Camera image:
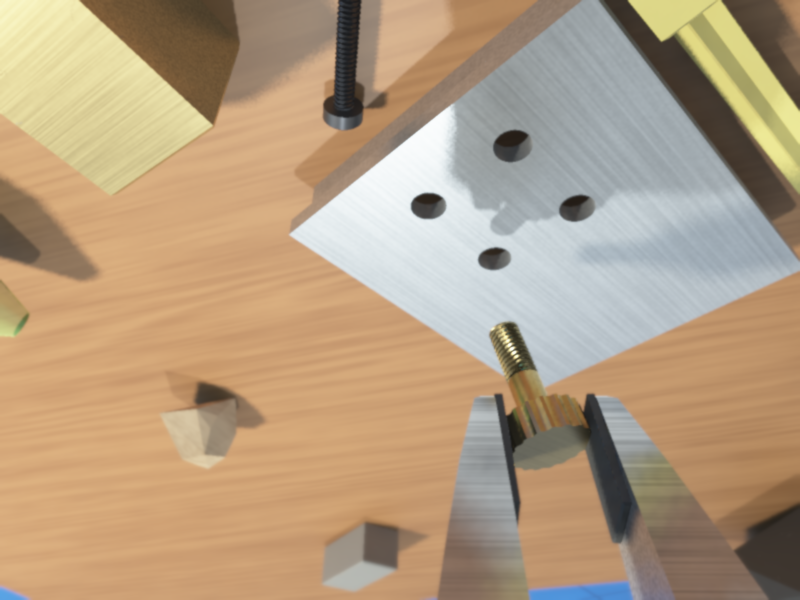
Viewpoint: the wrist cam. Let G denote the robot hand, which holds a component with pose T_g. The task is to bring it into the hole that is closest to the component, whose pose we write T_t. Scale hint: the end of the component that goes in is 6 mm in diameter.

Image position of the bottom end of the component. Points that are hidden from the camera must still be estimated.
(503,330)

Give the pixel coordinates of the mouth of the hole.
(494,259)

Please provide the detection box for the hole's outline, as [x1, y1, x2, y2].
[477, 247, 511, 270]

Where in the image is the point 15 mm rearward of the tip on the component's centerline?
(530,395)

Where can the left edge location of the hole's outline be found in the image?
(477,260)

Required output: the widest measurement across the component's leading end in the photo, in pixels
31

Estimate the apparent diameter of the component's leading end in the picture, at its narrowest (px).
17

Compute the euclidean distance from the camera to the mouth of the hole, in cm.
14.4 cm

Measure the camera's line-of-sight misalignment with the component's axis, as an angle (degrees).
55

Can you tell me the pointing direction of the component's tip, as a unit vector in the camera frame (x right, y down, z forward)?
[-0.22, -0.73, 0.65]

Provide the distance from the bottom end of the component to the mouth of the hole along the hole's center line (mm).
20.0

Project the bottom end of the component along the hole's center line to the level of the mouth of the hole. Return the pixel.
(495,254)

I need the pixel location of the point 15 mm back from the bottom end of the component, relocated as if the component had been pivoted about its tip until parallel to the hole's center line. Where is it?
(510,398)

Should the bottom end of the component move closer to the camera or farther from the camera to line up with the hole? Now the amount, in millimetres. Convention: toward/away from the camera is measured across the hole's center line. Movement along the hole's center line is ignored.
1.2 mm farther

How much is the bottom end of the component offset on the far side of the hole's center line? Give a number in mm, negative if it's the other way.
-1.2

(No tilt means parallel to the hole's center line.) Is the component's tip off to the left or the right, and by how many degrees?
The left, 13°

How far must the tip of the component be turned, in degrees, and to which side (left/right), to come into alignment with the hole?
13 degrees, right
